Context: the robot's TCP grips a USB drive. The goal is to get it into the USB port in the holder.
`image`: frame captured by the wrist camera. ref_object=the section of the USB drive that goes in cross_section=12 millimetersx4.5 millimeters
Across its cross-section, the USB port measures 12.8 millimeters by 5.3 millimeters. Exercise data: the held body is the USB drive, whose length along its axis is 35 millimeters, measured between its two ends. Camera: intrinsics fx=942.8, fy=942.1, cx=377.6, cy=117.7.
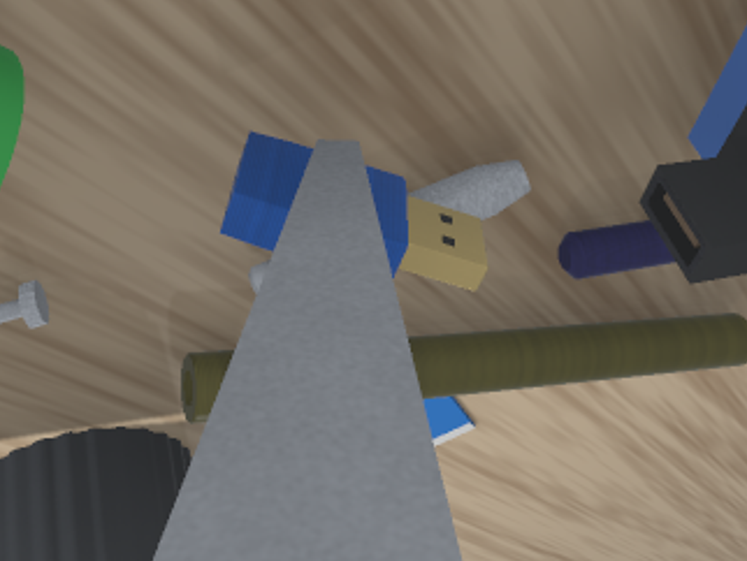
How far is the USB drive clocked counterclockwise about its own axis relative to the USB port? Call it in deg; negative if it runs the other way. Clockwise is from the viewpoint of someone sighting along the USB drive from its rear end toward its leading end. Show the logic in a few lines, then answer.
Across its leading end, its midline runs from (472, 266) to (485, 241)
Matched to the USB port, that would run from (472, 263) to (485, 244)
So it's rolled about 14° counterclockwise
Answer: 14
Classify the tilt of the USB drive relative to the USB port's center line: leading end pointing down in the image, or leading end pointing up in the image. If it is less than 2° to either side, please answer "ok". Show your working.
Leading end at (479, 253)
30 mm back along its center line: (274, 191)
If it were straight, that would be at (268, 286)
The difference has a component of 94.3 px up in the image
At about 7.56 px/mm, that's 94.3 / 7.56 = 12.5 mm
Its rear end leans asin(12.5 / 30) = 25° that way, so its leading end points down in the image
Answer: Down
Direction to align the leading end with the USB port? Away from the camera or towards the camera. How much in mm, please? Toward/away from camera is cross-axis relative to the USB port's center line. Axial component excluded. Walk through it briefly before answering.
Leading end at (479, 253), USB port at (673, 223)
Gap along the axis ≈ 31.8 mm
Pushed straight in, it lands at (673, 223)
Its miss has a component of 0.1 px away from the camera
Scale that way ≈ 3.86 px/mm
Offset = 0.1 / 3.86 = 0.0 mm
Answer: 0.0 mm
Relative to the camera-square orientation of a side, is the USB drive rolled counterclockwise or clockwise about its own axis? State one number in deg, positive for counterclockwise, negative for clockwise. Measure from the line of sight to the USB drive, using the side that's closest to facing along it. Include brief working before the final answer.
Across its leading end, its midline runs from (472, 266) to (485, 241)
Square to the camera, that would run from (474, 269) to (483, 238)
So it's rolled about 33° clockwise
Answer: -33
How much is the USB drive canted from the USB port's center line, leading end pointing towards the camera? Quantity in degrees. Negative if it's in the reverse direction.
4
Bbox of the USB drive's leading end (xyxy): [469, 217, 489, 292]
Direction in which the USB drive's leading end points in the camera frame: [0.94, 0.30, 0.15]
